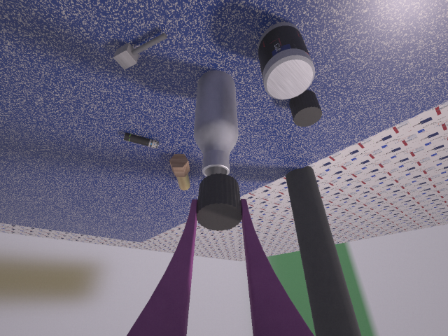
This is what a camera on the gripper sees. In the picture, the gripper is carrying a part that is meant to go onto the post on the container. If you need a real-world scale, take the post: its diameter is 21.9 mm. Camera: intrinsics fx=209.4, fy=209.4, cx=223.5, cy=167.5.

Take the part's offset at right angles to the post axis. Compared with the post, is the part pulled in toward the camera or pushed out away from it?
Pulled in
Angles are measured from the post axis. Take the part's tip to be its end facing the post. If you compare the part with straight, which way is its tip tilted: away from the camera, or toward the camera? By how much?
Away from the camera, 17 degrees
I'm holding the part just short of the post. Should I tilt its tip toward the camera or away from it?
Toward the camera.
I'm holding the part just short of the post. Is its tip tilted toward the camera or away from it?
Away from the camera.
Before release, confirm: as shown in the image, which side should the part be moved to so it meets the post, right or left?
Left
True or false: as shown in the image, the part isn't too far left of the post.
True
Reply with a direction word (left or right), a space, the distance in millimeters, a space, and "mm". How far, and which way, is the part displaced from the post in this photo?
right 2 mm
